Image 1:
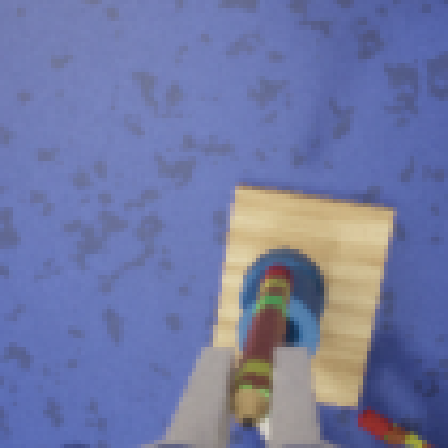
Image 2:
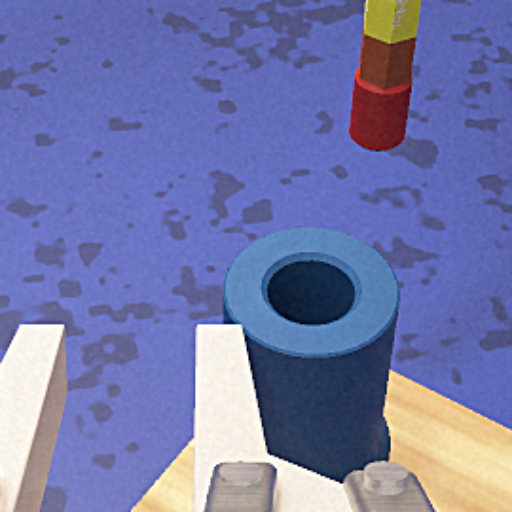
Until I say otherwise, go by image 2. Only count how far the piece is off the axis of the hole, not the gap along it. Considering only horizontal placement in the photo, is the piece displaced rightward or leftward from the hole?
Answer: It's displaced rightward.
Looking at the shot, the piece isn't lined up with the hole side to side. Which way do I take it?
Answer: Left
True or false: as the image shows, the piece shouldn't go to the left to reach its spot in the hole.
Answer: False
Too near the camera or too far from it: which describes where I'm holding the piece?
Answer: Too far from it.
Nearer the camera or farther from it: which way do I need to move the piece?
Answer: Nearer the camera.
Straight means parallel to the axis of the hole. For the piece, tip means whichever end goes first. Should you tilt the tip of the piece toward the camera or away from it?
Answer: away
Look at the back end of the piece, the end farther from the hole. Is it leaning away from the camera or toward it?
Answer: Away
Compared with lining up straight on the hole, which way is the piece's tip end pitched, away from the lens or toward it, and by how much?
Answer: Toward the lens, 3°
